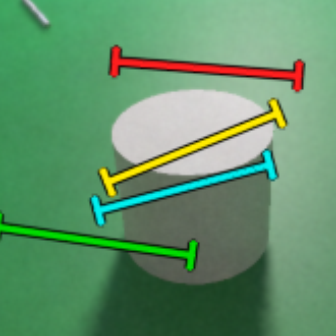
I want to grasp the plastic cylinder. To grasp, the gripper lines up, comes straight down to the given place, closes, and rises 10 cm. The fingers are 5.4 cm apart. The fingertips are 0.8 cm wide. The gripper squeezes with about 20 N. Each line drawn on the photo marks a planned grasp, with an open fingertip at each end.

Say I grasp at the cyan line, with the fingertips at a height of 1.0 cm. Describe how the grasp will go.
It's held firmly, and lifts cleanly.
